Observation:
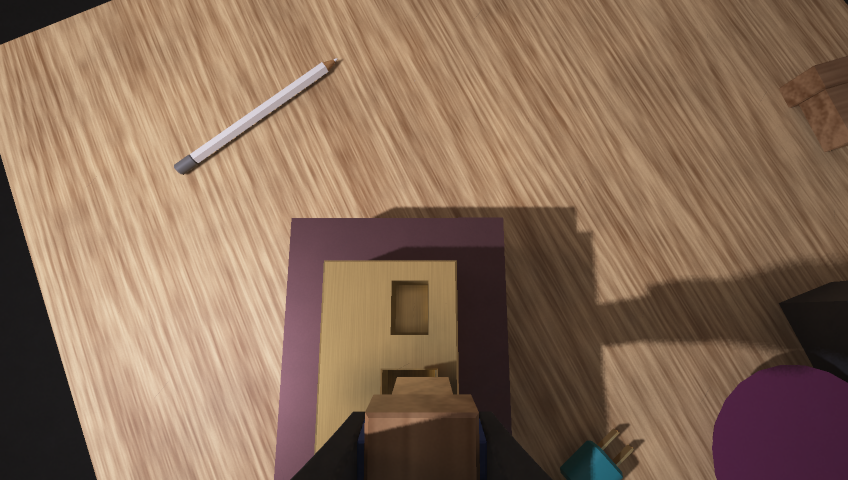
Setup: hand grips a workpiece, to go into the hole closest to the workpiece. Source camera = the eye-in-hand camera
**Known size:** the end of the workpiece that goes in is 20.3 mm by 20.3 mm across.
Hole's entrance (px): (409, 399)
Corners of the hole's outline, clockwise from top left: (382, 370), (436, 370), (436, 428), (380, 428)
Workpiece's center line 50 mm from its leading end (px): (422, 457)
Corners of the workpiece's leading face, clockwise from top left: (399, 378), (446, 378), (446, 427), (398, 427)
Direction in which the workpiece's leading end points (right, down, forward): [0.00, 0.13, 0.99]
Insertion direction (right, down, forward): [0.00, 0.19, 0.98]
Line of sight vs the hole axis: 12 deg
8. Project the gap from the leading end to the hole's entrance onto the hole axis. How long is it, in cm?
Can't tell exactly when looking along the axis: roughly 0.4 to 2.2 cm. A look from the side would help.
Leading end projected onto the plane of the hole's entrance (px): (422, 398)
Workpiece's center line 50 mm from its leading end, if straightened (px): (421, 444)
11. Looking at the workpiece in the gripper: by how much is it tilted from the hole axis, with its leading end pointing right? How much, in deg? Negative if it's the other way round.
0
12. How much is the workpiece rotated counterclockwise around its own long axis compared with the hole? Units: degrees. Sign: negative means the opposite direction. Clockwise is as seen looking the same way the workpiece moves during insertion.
0
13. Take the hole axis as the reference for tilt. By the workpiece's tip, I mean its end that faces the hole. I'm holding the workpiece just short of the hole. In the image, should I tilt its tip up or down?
Down
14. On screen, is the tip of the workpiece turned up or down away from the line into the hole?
up
